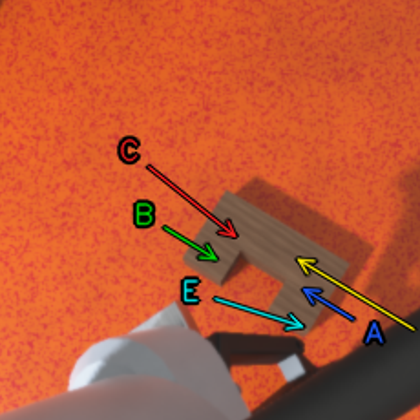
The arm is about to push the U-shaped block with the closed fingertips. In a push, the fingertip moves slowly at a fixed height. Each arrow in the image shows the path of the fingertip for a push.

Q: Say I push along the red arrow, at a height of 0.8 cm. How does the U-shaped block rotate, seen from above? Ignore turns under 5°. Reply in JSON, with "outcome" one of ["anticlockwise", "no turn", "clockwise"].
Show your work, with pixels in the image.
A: The push goes from (148, 166) to (234, 235).
In the image, it goes mostly right.
The center of mass is at (267, 260).
The push's line passes through the center of mass.
Pushing right, through the center of mass, slides it with almost no turn.
Answer: {"outcome": "no turn"}
